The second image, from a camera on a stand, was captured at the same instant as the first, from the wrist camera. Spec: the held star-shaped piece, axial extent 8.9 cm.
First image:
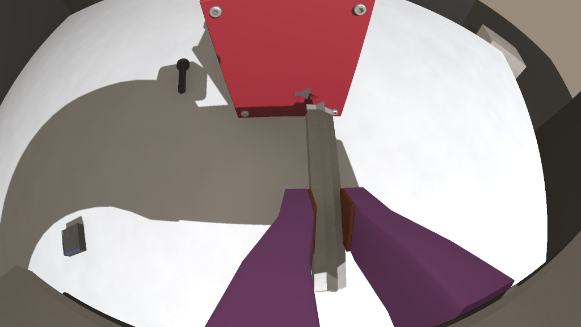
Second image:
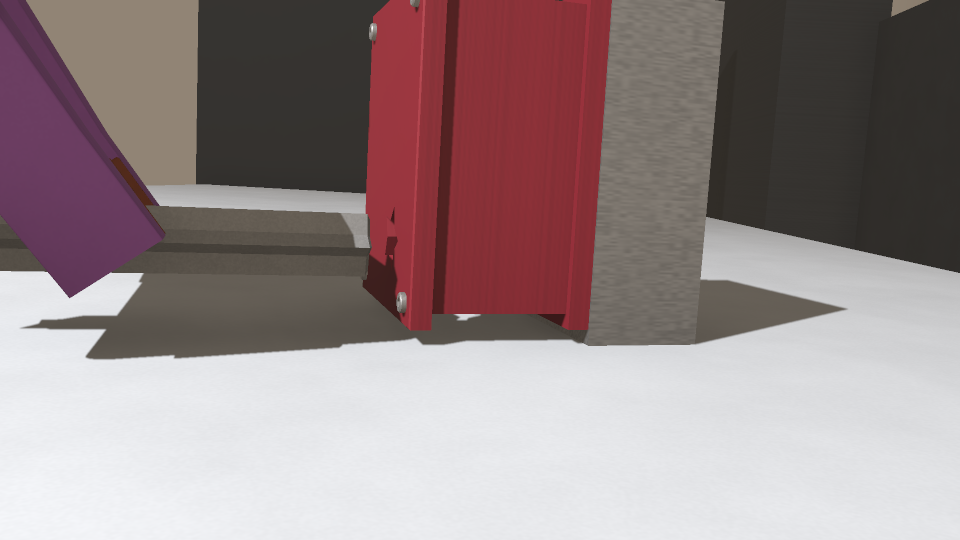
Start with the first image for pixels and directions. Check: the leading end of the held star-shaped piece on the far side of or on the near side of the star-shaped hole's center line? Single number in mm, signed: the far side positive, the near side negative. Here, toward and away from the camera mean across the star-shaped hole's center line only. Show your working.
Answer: The first image: tip at [317, 108], star-shaped hole at [303, 97]
The second image: tip at [367, 244], star-shaped hole at [391, 237]
Let g be the gap along the axis, d the offset away from the first image's camera, and s the offset to the right in the first image
s ≈ 7.0 mm
In the first image it looks 6.5 mm out along the axis: 0.76 g + 0.64 d - 0.02 s = 6.5
In the second image it looks 1.7 mm across the axis (down is positive): 1.0 d - 0.04 s = 1.7
Solving: g = 7.1 mm, d = 2.0 mm
Answer: 2.0
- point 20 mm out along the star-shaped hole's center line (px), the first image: [305, 127]
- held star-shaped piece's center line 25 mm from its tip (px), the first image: [321, 149]
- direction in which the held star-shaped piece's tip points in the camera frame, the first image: [-0.01, -0.92, 0.39]
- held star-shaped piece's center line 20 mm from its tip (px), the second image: [282, 241]
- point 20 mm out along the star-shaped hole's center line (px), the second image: [310, 235]
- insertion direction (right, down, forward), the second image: [0.95, 0.02, 0.30]
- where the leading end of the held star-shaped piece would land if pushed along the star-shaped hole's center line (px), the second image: [396, 245]
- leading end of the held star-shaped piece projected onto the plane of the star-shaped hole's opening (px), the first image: [316, 98]
